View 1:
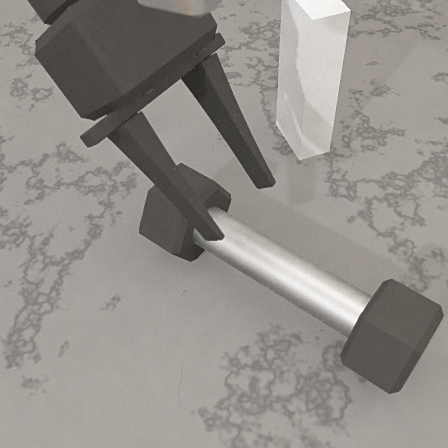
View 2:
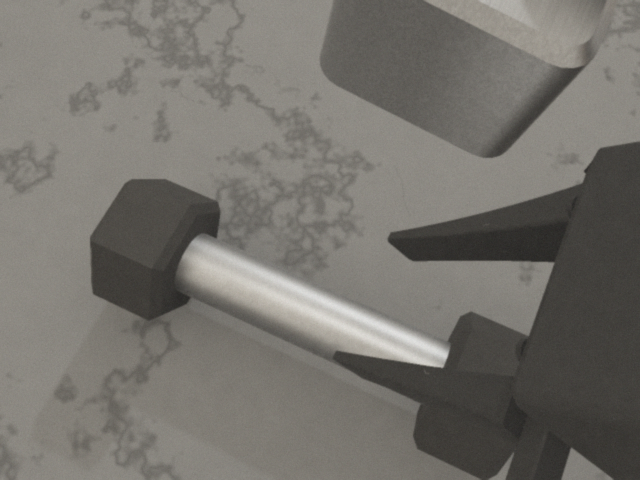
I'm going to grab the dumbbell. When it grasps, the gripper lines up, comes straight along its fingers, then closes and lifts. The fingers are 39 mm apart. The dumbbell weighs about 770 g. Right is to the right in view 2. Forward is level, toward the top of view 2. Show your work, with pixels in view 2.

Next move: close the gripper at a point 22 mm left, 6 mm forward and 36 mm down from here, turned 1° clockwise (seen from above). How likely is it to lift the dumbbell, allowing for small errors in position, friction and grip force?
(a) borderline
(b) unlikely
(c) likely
Open fingertips: [282, 362] and [328, 269]
Their height above the table: 23 mm
Way in: clear.
The fingers overlap it by 22 mm from their tips.
Width at the pads: 23 mm
Once gripped, the pads press on it head-on.
Weight: about 770 g
Center of mass: [310, 316]
The pads can hold that.
Answer: c
